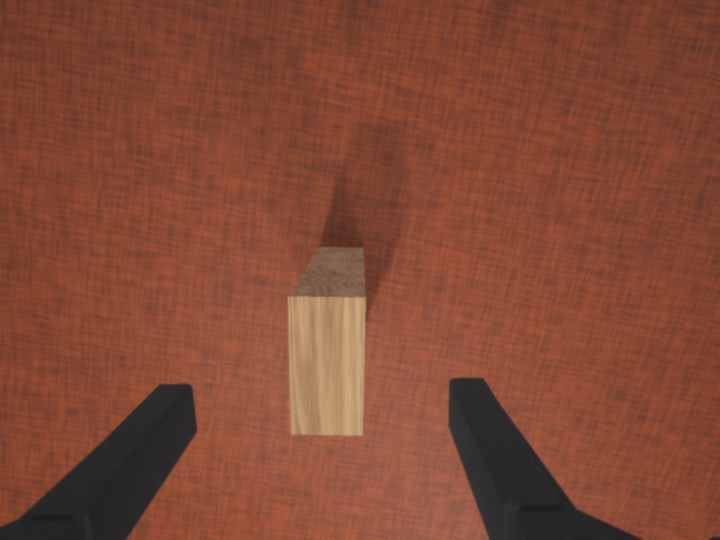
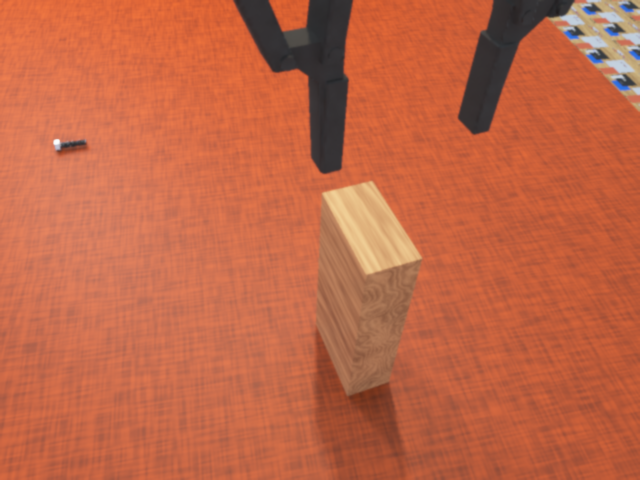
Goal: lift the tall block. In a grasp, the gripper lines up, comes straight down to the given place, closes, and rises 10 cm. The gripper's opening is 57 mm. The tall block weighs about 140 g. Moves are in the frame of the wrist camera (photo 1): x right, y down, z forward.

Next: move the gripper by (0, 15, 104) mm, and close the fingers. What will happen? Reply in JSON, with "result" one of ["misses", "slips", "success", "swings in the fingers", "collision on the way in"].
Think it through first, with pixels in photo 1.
Open fingertips: (280, 368) and (401, 365)
Their height above the table: 103 mm
Way in: clear.
The fingers overlap it by 27 mm from their tips.
Width at the pads: 31 mm
Once gripped, the pads press on it head-on.
Weight: about 140 g
Center of mass: (335, 318), 12 mm horizontally from the middle of where it's gripped
The pads can hold that.
Answer: {"result": "success"}

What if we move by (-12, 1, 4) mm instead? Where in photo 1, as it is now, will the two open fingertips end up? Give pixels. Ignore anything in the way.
(151, 407) and (392, 402)

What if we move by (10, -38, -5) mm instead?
(233, 240) and (500, 233)

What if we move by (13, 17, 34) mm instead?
(280, 427) and (466, 423)

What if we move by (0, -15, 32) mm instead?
(237, 324) and (425, 320)
